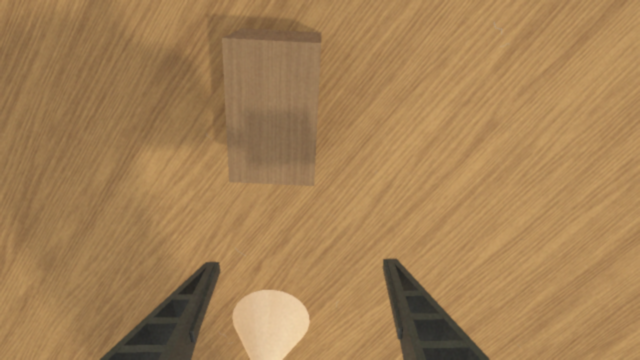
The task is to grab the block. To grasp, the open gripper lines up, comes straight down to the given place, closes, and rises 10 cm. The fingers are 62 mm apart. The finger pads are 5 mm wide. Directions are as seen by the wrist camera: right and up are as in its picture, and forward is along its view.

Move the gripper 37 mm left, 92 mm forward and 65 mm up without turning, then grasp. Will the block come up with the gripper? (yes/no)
no

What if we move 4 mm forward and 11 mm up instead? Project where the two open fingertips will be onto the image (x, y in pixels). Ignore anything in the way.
(222, 237) and (381, 234)

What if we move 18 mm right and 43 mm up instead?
(268, 153) and (430, 149)

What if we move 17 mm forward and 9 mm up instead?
(229, 236) and (376, 233)

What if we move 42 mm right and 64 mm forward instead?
(326, 241) and (442, 239)

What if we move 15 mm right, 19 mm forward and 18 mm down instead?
(265, 298) and (411, 296)

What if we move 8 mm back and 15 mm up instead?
(214, 229) and (386, 226)

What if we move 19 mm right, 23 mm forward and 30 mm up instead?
(275, 187) and (418, 184)
